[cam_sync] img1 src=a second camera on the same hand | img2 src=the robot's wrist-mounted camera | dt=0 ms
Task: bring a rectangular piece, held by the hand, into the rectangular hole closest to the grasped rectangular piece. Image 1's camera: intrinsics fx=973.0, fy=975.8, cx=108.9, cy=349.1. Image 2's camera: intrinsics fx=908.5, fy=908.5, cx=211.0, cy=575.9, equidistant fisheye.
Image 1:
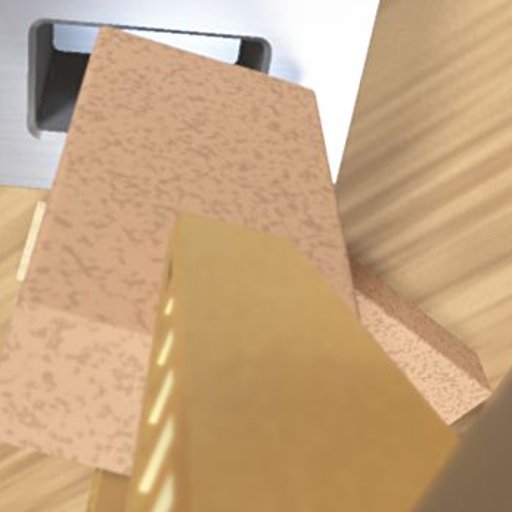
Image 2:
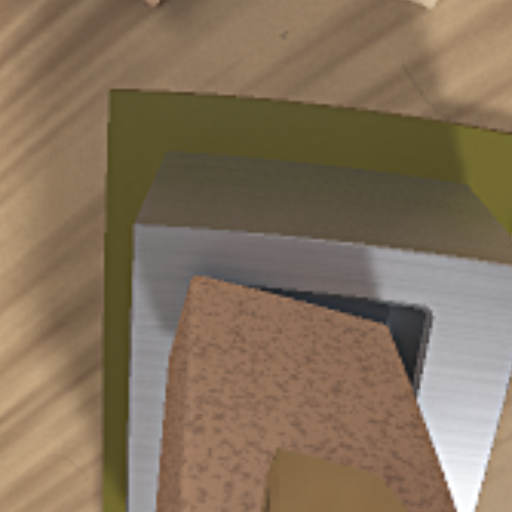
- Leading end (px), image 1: (192,109)
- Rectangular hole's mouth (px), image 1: (145,90)
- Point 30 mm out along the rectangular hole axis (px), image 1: (141,195)
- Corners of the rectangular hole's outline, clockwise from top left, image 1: (35,24), (266,44), (248,151), (33,133)
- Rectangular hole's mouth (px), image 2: (320,346)
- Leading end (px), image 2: (278,344)
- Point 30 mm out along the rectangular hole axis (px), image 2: (333,441)
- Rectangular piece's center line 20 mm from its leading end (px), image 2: (287,408)
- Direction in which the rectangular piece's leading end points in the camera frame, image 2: [0.00, -0.65, 0.76]
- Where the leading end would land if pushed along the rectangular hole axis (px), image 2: (278,337)
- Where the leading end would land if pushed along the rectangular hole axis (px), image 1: (192,101)

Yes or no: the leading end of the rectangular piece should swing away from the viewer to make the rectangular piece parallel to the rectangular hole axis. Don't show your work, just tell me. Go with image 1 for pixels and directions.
No

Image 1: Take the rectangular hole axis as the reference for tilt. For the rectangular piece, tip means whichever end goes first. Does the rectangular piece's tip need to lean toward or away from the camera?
It needs to lean toward the camera.

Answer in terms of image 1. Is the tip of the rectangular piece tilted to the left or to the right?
The tip is tilted to the right.

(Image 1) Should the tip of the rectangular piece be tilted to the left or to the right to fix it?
The tip should be tilted to the left.

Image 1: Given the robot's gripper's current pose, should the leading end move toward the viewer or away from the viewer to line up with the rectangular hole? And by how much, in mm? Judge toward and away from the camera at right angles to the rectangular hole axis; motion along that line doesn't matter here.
Toward, 2 mm

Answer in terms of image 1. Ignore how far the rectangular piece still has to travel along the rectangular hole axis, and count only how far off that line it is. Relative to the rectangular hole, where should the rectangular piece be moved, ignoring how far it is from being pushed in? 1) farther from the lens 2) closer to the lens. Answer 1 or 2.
2

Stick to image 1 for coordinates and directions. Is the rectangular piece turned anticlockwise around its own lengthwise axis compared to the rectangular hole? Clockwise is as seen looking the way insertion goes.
No

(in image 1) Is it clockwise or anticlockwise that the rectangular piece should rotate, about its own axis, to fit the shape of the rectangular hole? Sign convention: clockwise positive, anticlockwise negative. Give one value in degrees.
-11.2
